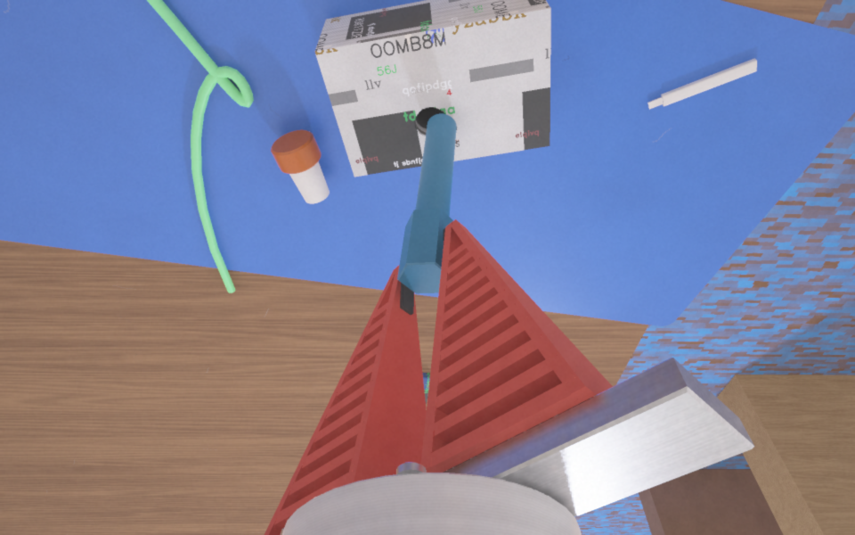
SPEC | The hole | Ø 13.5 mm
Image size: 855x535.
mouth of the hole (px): (430, 122)
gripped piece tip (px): (441, 126)
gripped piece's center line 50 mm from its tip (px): (432, 209)
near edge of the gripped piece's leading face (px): (440, 113)
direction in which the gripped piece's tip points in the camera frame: [0.08, -0.78, 0.62]
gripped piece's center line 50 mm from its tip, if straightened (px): (448, 195)
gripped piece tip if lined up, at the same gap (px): (430, 124)
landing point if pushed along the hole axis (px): (441, 124)
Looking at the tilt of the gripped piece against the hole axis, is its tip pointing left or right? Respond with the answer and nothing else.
right
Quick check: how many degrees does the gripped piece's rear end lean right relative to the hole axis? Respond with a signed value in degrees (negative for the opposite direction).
-7.1
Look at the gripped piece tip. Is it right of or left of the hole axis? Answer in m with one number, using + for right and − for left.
0.0046
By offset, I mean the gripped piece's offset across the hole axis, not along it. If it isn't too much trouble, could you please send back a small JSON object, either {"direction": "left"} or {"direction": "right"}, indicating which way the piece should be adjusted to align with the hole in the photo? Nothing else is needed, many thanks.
{"direction": "left"}
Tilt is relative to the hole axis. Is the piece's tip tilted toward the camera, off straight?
Yes.
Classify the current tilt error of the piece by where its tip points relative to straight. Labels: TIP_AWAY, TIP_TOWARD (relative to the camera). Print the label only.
TIP_TOWARD
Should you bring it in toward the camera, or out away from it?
In toward the camera
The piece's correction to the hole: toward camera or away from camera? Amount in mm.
Toward camera, 1.5 mm.
